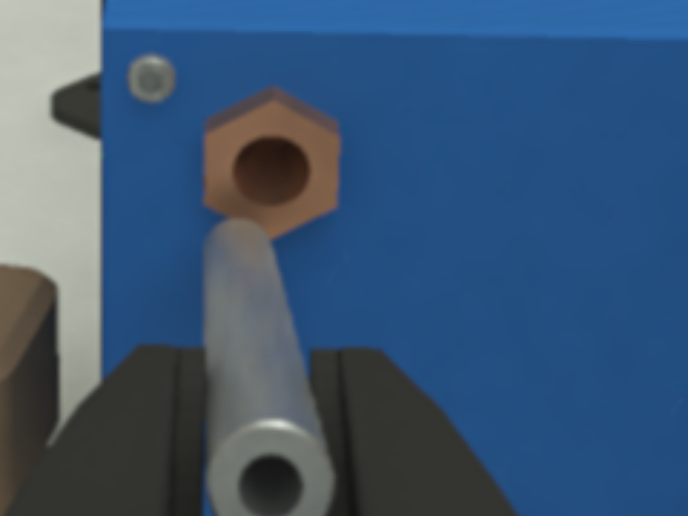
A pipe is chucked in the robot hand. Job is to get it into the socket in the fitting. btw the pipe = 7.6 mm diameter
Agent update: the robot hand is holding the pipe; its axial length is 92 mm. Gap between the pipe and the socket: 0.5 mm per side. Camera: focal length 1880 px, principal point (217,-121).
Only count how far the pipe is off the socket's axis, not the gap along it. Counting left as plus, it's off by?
4.0 mm
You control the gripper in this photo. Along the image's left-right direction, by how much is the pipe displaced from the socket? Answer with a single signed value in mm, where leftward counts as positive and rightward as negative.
+4.0 mm
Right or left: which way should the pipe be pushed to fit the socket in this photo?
It should be pushed to the right.
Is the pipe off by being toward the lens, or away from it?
Away from the lens, 7.4 mm.
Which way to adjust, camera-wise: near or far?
Near.
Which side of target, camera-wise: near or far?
Far.
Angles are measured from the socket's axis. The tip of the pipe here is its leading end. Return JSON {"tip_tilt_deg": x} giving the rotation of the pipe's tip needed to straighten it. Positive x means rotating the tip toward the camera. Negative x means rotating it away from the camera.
{"tip_tilt_deg": 20}
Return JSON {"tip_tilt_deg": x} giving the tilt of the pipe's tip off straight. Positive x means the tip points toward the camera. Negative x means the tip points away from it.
{"tip_tilt_deg": -20}
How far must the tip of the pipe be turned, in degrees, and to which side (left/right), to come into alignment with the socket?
2 degrees, right
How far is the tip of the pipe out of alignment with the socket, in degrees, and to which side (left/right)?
2 degrees, left
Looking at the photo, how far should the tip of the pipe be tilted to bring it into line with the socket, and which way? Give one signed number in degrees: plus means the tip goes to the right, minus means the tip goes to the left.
2°
